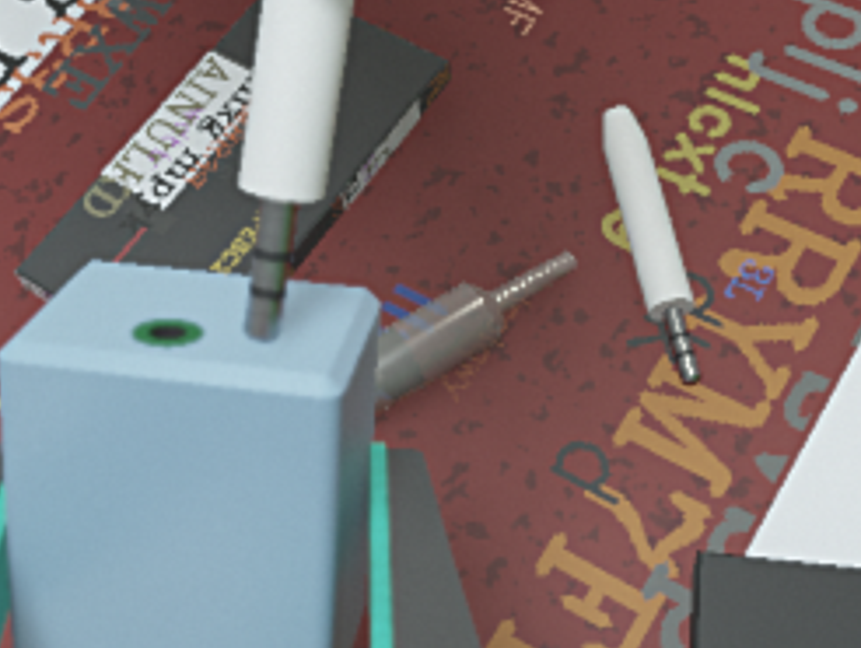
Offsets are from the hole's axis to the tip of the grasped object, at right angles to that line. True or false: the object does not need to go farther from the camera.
False
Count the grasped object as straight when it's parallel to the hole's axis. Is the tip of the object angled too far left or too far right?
Too far left
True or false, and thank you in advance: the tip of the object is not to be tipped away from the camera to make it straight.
False
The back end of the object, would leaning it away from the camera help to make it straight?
No
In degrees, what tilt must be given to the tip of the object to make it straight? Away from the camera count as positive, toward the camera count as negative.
+6.6°
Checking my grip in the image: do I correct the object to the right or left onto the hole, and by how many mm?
Left, 8.6 mm
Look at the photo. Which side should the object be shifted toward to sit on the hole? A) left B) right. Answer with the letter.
A
